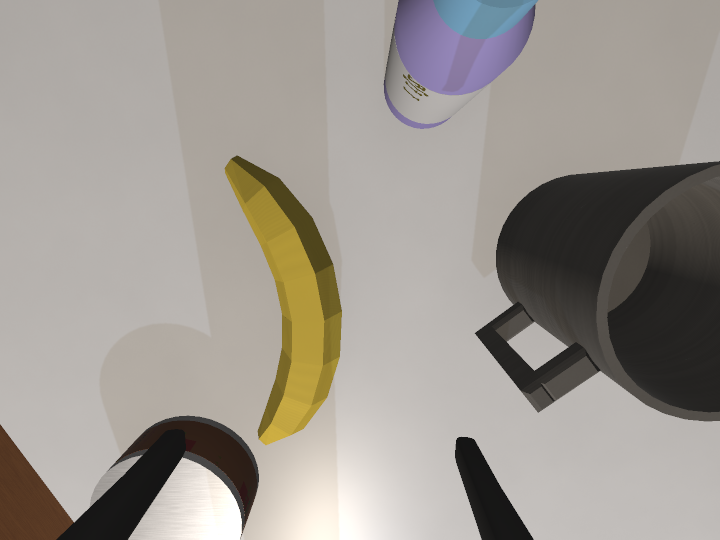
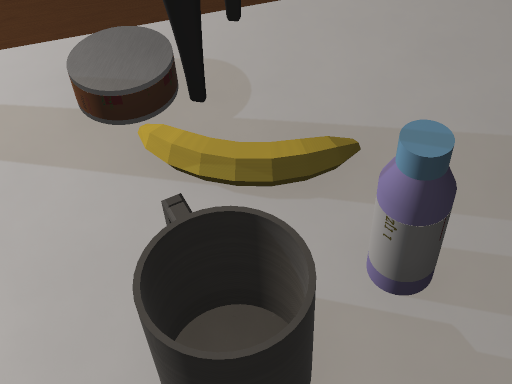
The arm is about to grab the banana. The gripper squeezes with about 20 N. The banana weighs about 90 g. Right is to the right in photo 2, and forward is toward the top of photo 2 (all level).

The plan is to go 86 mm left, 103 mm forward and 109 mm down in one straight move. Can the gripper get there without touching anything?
No
